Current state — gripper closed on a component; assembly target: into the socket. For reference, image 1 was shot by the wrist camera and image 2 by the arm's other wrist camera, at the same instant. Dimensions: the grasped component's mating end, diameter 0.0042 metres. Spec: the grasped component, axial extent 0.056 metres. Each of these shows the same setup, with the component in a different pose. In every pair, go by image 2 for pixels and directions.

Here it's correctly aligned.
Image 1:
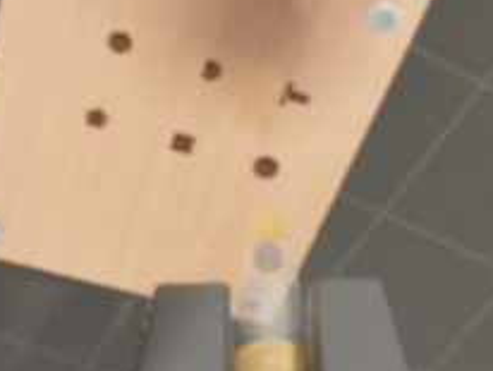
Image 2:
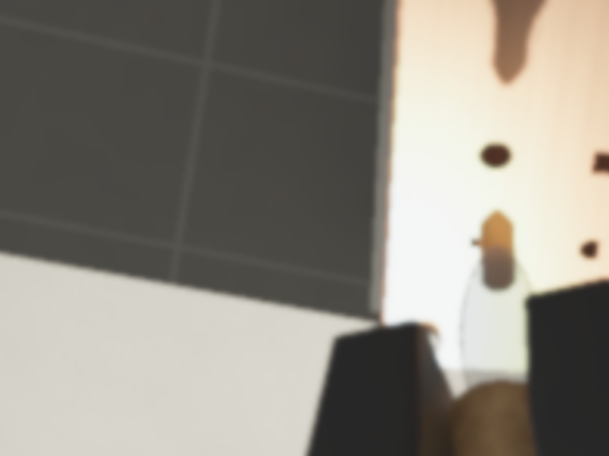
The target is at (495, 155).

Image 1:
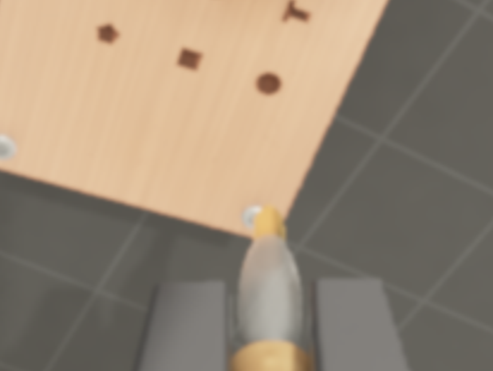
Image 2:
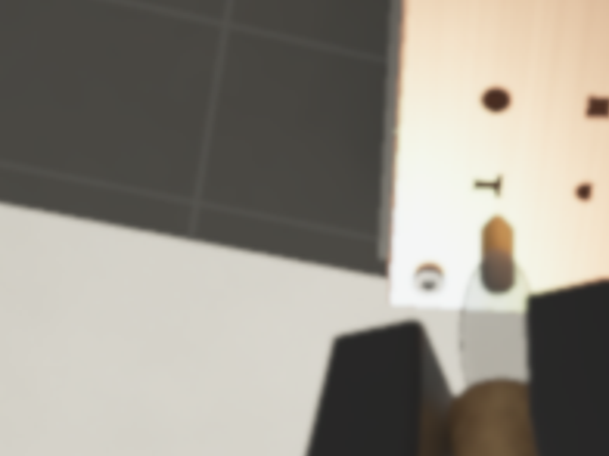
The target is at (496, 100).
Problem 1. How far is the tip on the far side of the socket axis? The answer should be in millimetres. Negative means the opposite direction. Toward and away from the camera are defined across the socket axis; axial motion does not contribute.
-2.6

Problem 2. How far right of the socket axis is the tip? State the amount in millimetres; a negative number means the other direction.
-0.3

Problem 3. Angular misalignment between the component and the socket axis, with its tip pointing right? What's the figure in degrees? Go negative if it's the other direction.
0

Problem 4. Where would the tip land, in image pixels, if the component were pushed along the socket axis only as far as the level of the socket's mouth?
(493, 82)

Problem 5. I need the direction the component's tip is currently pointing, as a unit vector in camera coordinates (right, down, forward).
[-0.04, -0.70, 0.71]

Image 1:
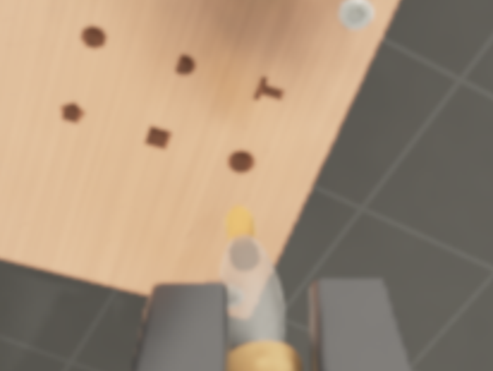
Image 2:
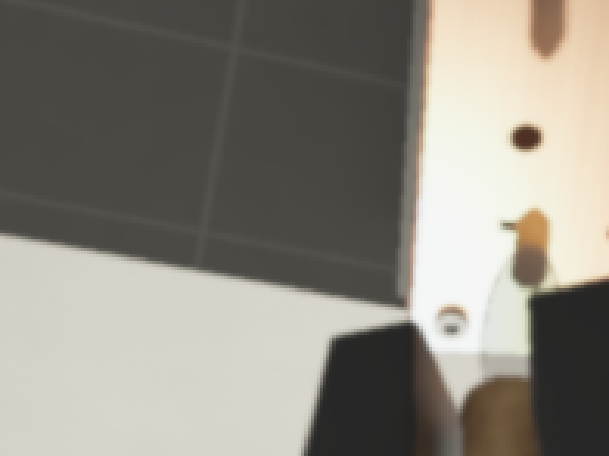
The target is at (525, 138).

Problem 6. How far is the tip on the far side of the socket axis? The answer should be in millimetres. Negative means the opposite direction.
0.9

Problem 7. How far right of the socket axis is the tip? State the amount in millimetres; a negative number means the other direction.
0.6

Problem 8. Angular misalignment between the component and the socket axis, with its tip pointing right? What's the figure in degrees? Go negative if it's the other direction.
6

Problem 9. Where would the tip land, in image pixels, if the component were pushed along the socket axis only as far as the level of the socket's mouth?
(531, 144)

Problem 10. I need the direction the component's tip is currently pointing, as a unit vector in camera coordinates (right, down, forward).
[0.06, -0.71, 0.70]

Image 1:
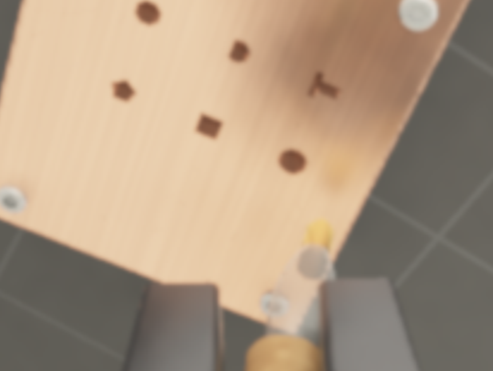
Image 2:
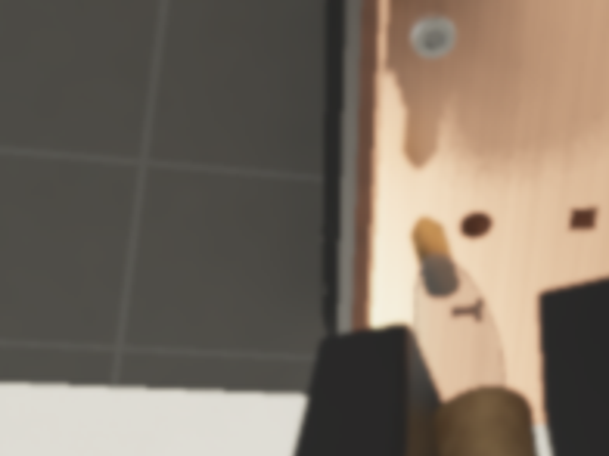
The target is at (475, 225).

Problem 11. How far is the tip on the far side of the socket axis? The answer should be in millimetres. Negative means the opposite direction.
-6.8

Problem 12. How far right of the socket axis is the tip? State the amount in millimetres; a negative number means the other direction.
-5.6

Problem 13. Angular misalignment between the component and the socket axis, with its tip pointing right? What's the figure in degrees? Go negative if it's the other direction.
0

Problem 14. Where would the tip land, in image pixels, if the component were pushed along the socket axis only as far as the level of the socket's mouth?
(416, 196)

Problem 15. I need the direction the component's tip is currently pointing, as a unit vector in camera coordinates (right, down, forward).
[-0.23, -0.71, 0.67]
